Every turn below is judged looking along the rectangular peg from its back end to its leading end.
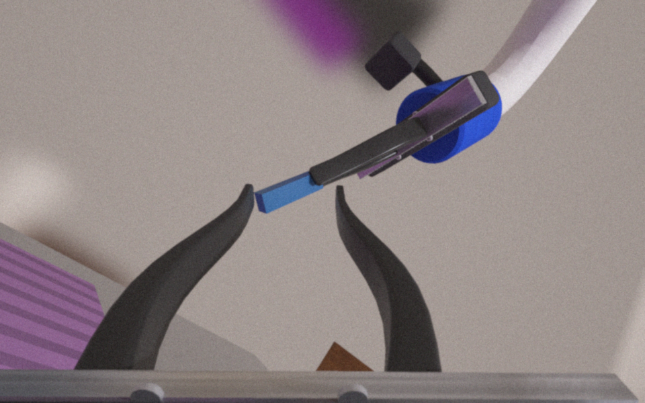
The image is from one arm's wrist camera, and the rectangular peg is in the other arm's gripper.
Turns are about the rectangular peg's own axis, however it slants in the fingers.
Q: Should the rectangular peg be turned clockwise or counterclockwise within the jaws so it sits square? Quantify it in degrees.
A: 29° clockwise
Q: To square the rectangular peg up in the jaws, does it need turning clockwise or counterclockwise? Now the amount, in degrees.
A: 29° clockwise
